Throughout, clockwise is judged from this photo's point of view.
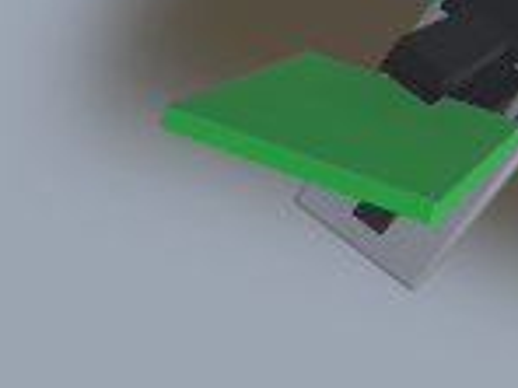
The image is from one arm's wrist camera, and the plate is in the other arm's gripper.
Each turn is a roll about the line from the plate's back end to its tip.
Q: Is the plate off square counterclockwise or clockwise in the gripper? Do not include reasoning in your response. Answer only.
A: Counterclockwise

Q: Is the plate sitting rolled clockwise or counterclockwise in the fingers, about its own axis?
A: Counterclockwise
